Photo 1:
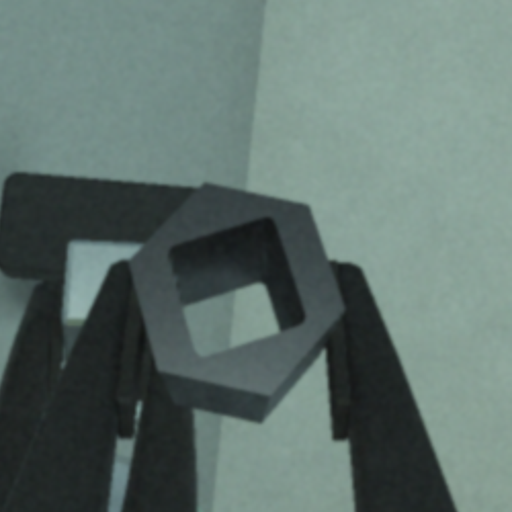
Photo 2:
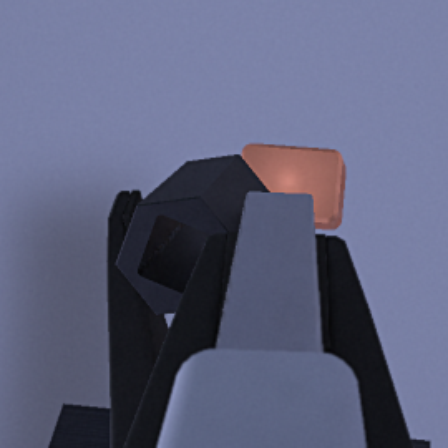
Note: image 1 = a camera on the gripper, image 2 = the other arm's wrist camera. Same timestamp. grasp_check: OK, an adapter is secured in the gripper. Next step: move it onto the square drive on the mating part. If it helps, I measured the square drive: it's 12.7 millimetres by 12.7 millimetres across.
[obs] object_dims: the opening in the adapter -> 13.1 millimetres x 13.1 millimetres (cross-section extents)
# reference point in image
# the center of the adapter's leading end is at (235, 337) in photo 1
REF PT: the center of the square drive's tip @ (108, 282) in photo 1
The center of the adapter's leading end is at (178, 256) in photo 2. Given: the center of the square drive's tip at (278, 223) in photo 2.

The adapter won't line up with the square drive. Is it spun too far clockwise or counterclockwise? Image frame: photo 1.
It's spun 18° too far counterclockwise.
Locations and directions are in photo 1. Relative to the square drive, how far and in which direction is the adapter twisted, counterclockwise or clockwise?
It's twisted 18° counterclockwise.
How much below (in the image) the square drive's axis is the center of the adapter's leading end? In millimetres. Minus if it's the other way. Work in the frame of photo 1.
7.8
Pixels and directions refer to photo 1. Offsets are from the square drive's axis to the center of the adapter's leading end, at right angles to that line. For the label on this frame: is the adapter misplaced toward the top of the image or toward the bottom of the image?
Bottom
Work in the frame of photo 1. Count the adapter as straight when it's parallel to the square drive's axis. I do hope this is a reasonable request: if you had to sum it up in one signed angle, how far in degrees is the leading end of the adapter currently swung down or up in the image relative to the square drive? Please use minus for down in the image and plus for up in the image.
+2°
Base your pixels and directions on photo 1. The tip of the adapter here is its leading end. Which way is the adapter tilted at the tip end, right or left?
Right
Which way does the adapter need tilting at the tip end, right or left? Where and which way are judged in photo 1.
Left
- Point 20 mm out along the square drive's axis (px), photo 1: (111, 247)
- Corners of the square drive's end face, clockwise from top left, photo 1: (73, 244), (147, 247), (143, 320), (67, 318)
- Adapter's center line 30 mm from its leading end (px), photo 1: (235, 299)
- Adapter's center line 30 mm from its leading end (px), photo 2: (212, 213)
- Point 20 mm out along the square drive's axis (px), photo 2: (280, 193)
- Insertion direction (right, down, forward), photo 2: [0.01, 0.12, -0.99]
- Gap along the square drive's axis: 1.6 mm
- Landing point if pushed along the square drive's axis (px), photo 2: (176, 259)
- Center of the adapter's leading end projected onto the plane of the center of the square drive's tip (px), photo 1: (233, 339)
